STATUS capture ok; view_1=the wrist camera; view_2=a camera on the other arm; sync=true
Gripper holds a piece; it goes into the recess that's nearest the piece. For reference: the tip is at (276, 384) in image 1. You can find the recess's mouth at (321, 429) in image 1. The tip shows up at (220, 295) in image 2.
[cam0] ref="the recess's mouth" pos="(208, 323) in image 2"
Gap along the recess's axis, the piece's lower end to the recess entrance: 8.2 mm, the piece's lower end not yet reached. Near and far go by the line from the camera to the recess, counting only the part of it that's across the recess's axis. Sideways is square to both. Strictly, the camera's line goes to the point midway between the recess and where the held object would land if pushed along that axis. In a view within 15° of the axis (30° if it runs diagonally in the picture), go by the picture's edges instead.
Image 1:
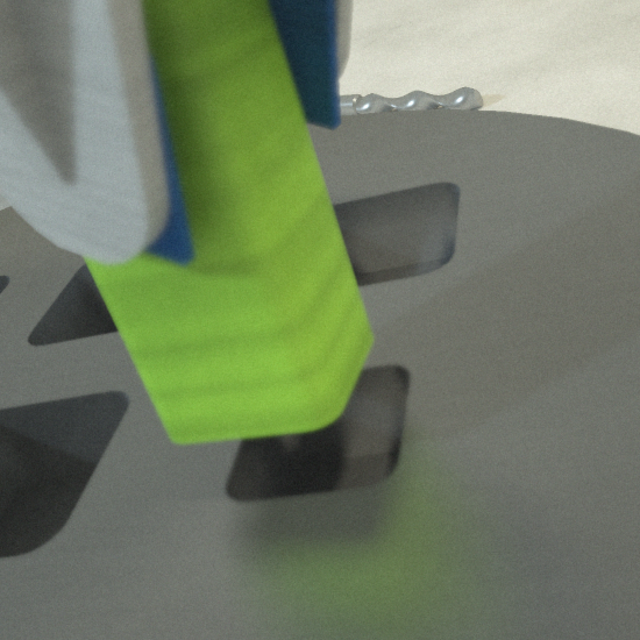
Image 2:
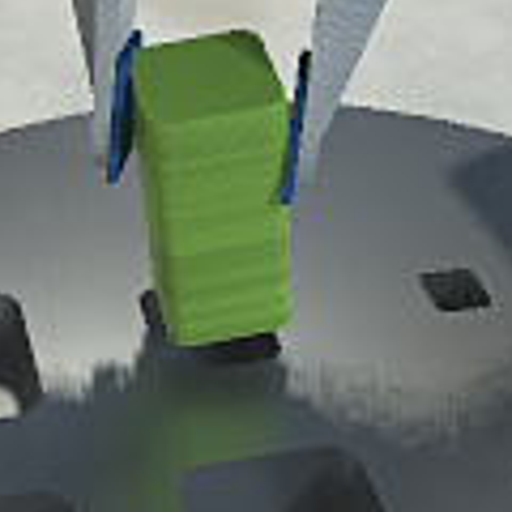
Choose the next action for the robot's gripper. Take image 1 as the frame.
Swing the piece's back end 4 deg to the left and 7 deg nearer to the camera, pivoting on its tip. Turn it 4 deg anticlockwise, as seen from its back end. Move the piece 3 mm to the right. Then guide it straight in.
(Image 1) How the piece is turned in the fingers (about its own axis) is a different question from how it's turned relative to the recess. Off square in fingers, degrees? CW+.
-19°
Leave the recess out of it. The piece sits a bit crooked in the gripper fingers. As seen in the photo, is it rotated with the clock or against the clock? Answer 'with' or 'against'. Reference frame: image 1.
against
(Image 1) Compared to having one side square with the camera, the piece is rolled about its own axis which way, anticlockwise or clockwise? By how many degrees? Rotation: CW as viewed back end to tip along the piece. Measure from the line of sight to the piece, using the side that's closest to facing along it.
30 deg clockwise
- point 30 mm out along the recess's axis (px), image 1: (221, 209)
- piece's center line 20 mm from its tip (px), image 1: (212, 221)
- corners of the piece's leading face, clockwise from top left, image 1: (230, 350), (379, 329), (335, 428), (160, 446)
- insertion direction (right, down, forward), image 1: [0.28, 0.78, 0.57]
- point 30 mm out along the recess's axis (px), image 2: (222, 180)
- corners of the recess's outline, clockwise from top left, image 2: (134, 290), (249, 275), (286, 357), (163, 374)
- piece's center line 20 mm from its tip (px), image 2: (213, 201)
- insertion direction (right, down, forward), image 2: [-0.03, 0.77, 0.64]
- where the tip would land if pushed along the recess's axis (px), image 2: (216, 332)
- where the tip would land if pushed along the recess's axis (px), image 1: (300, 436)
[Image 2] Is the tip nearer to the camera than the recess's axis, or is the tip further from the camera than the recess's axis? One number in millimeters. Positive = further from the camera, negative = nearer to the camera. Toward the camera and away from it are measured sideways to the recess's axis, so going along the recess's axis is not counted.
-2
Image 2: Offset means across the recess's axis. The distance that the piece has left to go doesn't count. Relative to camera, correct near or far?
Far
